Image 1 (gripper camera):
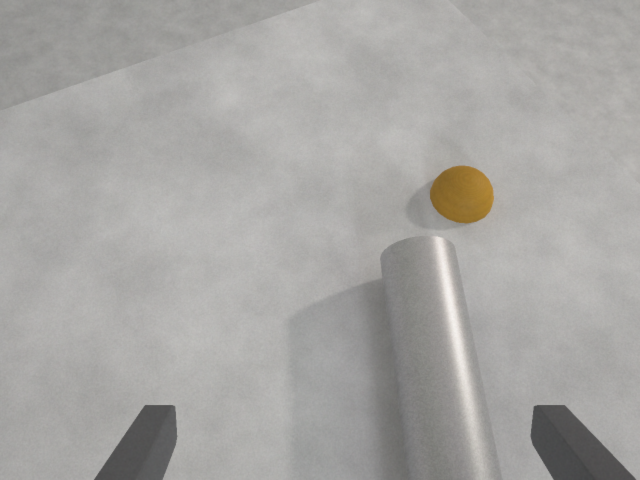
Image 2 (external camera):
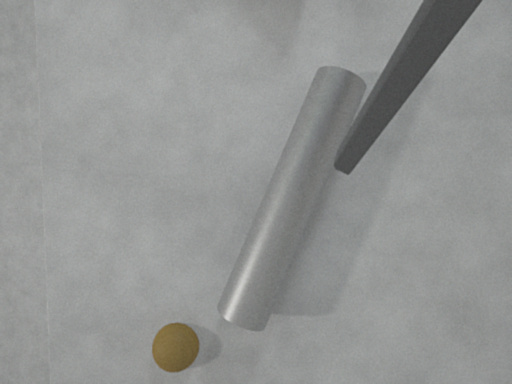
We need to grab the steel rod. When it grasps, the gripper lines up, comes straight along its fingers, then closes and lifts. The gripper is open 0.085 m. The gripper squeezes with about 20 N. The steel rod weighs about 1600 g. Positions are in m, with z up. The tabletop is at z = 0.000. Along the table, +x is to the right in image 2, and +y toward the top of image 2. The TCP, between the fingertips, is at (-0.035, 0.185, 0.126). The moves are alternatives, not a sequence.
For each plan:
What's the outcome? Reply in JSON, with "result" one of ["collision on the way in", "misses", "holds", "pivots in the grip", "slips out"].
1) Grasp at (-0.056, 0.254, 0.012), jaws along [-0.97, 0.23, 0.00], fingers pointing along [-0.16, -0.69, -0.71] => {"result": "pivots in the grip"}
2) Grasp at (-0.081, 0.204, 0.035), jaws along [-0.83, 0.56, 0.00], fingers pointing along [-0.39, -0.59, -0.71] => {"result": "slips out"}
